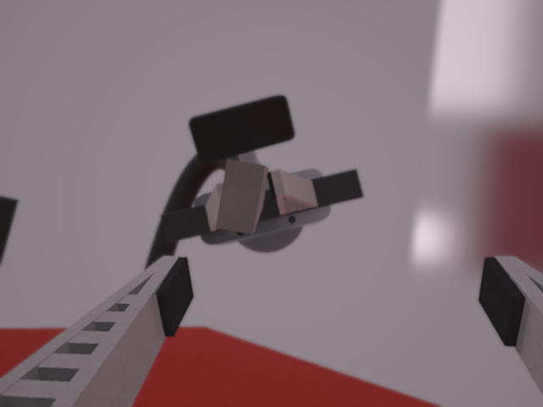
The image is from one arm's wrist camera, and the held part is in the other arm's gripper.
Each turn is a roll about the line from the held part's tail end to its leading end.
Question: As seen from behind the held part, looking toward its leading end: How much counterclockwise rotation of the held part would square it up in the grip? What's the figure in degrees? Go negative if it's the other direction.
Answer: -23
